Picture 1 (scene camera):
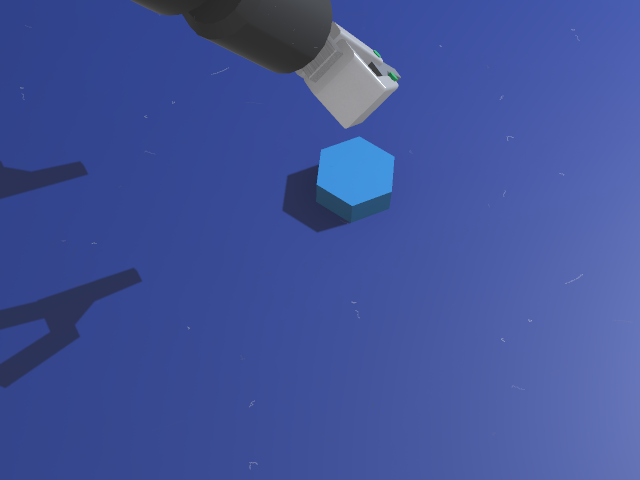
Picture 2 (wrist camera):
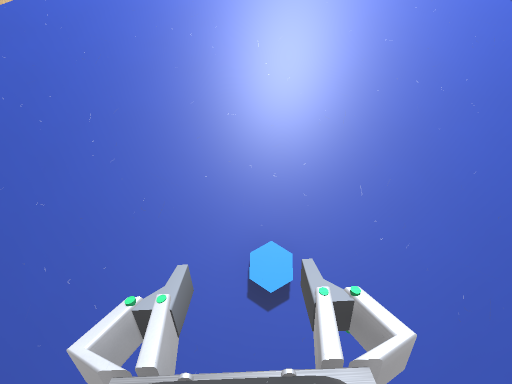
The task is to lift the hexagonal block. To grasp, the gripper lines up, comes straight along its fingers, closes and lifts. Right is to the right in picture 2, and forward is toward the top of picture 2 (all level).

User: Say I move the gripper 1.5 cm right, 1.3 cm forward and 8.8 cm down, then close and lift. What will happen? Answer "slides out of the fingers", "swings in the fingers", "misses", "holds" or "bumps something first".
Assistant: holds

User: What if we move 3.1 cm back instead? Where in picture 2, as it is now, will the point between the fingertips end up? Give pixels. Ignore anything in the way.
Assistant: [245, 334]

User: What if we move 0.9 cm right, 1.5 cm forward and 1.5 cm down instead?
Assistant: [261, 250]

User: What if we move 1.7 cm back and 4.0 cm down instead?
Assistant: [249, 294]

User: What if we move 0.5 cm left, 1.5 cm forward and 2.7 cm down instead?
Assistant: [241, 250]
